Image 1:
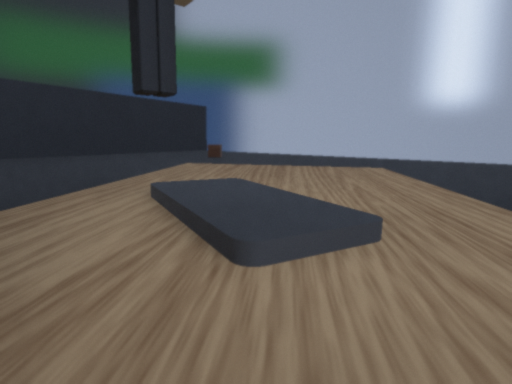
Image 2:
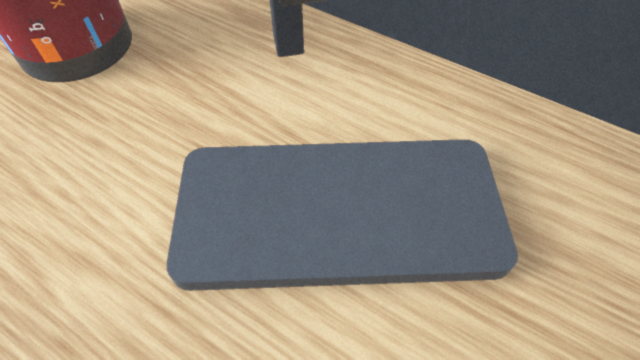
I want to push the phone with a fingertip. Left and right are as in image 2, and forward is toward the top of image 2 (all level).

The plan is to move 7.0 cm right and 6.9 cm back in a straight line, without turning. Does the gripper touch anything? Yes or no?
No
